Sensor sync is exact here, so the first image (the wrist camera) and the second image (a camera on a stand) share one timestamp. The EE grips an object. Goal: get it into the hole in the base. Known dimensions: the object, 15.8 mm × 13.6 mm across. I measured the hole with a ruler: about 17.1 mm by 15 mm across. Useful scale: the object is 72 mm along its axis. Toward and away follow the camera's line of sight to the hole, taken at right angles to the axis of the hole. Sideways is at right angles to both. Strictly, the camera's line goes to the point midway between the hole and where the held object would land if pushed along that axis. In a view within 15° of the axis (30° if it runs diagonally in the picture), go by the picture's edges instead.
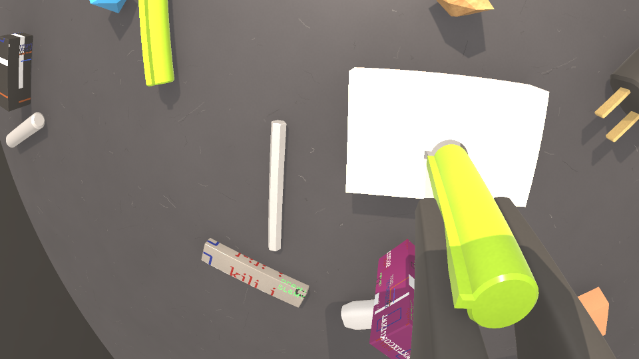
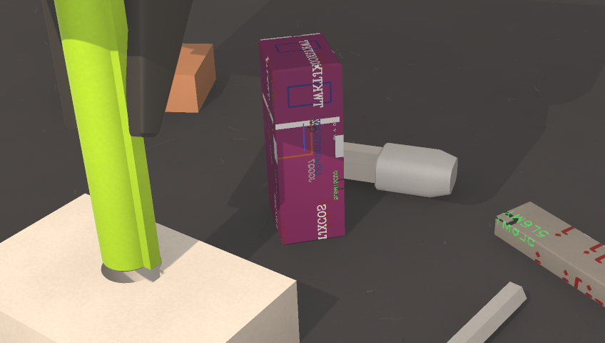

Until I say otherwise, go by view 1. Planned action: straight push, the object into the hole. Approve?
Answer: Yes. It's lined up and straight, so guide it straight in.
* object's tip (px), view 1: [450, 161]
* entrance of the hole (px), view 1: [449, 159]
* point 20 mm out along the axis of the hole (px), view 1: [458, 180]
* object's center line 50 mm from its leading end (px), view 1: [481, 237]
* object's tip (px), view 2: [130, 256]
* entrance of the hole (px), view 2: [131, 264]
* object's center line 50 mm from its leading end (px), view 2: [99, 70]
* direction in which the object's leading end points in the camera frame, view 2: [0.03, 0.86, 0.50]
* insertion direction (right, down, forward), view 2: [0.03, 0.87, 0.50]
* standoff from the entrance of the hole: 2.3 mm
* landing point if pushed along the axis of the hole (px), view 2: [131, 264]
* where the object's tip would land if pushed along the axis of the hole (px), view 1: [449, 159]
